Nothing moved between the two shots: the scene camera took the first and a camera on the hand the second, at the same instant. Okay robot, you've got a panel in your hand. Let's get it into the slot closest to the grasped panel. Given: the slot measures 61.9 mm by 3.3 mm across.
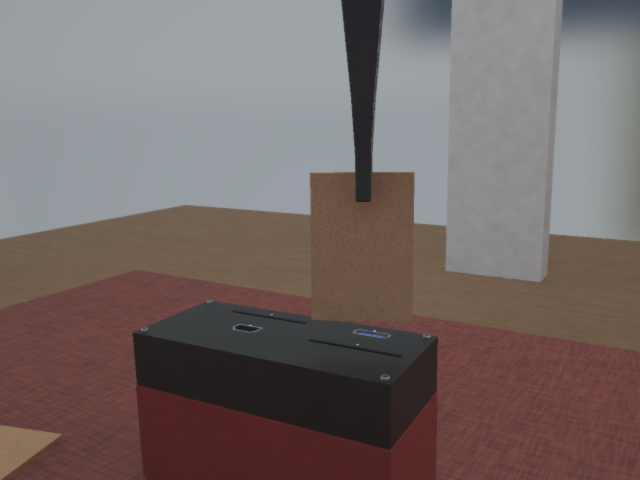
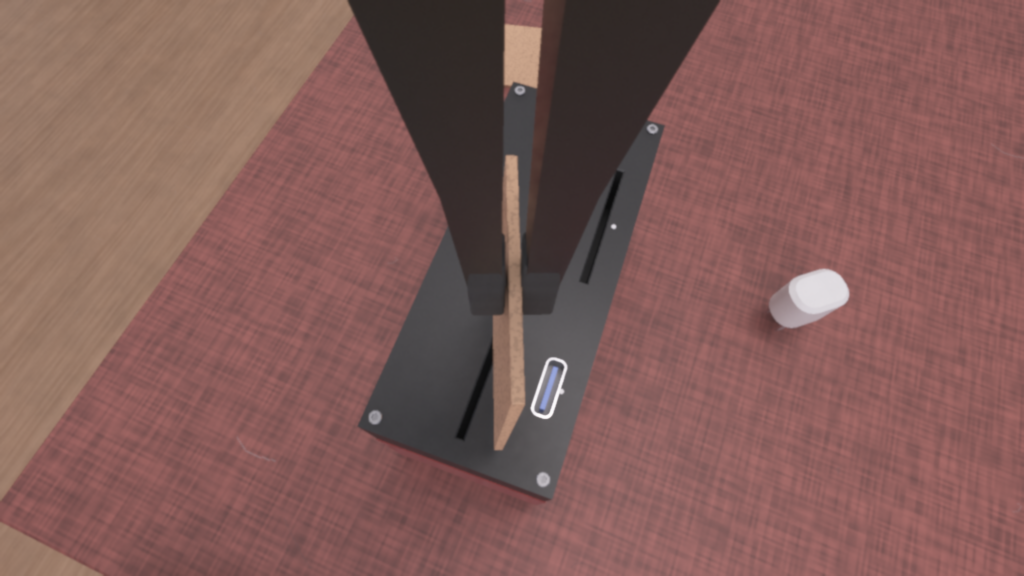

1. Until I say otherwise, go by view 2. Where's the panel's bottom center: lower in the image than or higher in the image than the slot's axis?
lower
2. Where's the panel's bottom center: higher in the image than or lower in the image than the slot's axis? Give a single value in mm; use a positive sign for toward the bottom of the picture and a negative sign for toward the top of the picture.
4
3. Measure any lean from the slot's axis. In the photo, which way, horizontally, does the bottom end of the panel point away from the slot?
Left
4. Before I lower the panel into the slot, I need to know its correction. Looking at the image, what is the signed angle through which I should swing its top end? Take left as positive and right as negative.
3°
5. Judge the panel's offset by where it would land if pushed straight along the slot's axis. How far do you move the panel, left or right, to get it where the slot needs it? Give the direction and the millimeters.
4 mm left
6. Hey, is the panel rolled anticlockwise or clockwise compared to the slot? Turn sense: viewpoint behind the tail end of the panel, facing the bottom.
anticlockwise
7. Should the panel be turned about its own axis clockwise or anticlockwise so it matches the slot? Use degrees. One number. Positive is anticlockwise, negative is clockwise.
-21
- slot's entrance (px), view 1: [353, 347]
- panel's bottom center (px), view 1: [361, 321]
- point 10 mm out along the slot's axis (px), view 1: [353, 332]
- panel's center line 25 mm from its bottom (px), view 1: [361, 281]
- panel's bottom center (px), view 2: [497, 366]
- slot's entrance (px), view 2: [487, 365]
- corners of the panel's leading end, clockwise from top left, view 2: [492, 291], [499, 291], [502, 450], [494, 450]
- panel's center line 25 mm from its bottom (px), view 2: [500, 348]
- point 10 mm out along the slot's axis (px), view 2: [486, 359]
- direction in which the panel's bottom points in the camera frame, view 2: [-0.07, 0.38, 0.92]
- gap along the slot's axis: 16 mm
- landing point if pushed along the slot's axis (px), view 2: [497, 375]
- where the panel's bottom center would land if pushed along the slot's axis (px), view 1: [361, 345]
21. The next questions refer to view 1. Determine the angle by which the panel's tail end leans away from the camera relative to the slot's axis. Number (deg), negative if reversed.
3
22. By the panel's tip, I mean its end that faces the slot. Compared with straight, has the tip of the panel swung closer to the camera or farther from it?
closer
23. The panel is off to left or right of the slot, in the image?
Right
